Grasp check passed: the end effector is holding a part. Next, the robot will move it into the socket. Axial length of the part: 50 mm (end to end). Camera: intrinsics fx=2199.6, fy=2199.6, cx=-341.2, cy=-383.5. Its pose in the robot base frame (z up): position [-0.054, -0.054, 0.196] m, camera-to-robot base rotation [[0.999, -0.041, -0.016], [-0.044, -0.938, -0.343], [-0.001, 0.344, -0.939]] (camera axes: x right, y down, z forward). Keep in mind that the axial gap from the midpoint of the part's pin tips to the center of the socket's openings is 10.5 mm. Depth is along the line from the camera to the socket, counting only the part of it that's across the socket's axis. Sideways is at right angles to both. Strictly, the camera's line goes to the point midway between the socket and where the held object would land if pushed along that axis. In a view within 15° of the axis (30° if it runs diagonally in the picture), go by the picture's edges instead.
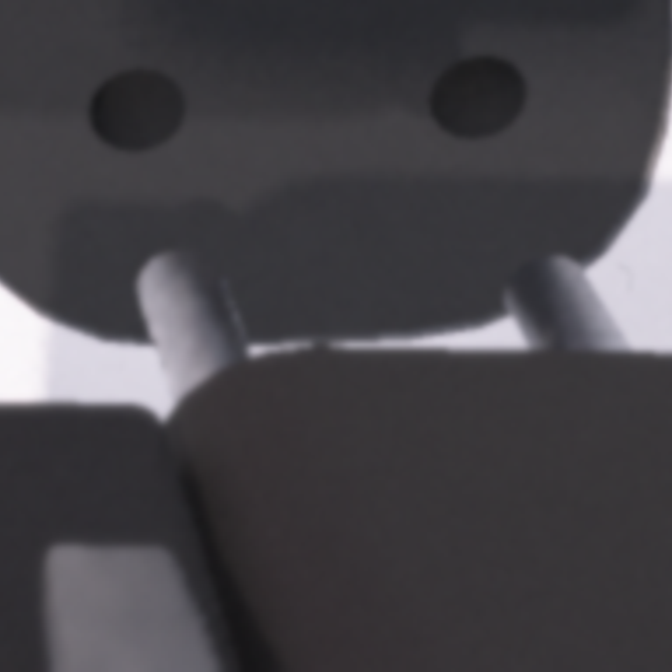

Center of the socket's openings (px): (307, 104)
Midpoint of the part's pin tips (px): (360, 282)
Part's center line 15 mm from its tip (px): (458, 488)
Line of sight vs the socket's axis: 36°
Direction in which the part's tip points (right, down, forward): [0.00, -0.34, 0.94]
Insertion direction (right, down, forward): [0.00, -0.34, 0.94]
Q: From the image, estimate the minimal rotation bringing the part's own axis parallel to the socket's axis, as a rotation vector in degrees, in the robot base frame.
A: [0, 0, 0]
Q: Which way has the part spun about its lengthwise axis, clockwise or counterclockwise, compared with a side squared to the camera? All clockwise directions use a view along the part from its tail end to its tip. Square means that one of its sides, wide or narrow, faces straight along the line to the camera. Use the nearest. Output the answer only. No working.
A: Clockwise
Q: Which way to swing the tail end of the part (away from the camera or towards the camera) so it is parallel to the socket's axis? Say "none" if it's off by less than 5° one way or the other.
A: none
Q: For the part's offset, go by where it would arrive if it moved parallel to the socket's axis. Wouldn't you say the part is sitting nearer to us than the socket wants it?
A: No
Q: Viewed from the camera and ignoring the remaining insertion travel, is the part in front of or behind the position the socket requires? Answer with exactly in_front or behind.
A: behind
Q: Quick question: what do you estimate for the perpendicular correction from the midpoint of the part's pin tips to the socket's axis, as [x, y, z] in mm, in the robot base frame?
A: [-0.1, 4.0, 0.0]
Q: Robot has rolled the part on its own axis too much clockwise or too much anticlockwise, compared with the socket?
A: clockwise
